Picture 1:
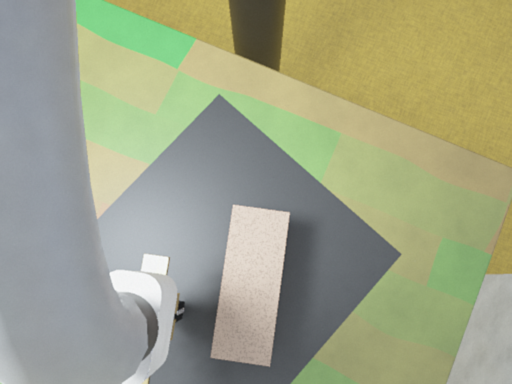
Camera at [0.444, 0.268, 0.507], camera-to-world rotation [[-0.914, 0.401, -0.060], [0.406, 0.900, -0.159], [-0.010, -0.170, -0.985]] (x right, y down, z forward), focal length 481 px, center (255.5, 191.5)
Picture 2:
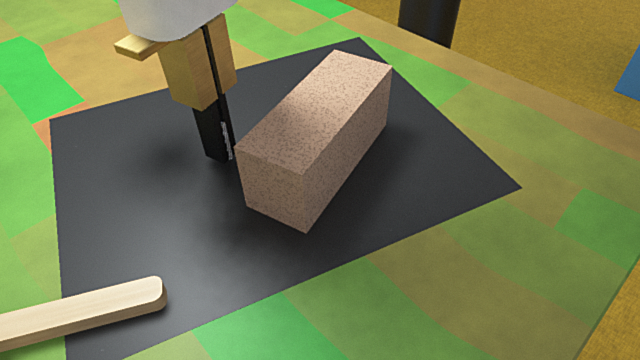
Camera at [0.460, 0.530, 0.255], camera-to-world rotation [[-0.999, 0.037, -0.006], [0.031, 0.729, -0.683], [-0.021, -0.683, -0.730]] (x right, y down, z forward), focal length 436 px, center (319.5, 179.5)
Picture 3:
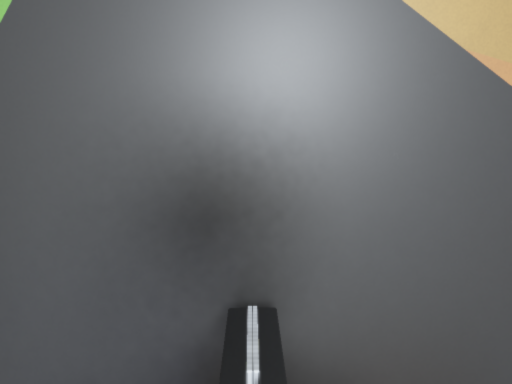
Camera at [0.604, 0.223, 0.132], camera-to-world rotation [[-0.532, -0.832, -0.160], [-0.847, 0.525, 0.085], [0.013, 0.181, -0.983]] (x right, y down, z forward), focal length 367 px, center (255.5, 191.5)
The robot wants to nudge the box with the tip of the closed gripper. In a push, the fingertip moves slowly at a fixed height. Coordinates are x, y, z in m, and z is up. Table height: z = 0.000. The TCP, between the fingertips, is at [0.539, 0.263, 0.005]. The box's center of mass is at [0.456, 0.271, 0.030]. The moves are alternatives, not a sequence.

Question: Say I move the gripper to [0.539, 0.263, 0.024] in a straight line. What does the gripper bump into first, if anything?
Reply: Nothing

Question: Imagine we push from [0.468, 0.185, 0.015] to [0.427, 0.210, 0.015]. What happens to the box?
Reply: It slides, and turns clockwise by about 20° (seen from above).

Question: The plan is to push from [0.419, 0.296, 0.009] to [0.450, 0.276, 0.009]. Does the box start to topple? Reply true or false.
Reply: false

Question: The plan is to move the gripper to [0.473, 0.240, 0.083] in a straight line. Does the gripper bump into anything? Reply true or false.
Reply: false

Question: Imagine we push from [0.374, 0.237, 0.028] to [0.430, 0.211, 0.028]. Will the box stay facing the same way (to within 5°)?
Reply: No

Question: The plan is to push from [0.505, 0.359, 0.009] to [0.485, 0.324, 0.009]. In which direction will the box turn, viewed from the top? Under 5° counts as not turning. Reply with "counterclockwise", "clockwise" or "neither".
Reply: neither

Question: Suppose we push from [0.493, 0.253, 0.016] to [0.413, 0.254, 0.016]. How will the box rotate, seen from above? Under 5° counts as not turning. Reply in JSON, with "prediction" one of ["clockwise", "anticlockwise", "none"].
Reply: {"prediction": "clockwise"}

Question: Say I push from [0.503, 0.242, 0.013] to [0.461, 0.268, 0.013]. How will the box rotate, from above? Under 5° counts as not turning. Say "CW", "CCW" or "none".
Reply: none

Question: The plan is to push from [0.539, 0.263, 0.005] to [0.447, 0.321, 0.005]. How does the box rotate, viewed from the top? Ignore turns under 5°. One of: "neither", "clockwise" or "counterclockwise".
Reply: counterclockwise

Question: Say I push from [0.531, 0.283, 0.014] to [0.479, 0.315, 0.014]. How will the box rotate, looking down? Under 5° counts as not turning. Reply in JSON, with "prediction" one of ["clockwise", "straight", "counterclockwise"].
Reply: {"prediction": "counterclockwise"}

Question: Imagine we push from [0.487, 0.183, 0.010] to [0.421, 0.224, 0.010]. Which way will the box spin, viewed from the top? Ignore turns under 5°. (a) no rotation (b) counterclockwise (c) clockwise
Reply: c

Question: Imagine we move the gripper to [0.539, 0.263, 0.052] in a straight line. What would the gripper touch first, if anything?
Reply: Nothing

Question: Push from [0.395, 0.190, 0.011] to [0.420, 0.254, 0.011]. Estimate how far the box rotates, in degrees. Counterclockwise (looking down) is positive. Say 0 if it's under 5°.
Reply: -8

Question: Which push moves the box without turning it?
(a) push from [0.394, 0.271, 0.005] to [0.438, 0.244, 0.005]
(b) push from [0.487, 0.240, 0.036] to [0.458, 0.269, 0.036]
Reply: (b)
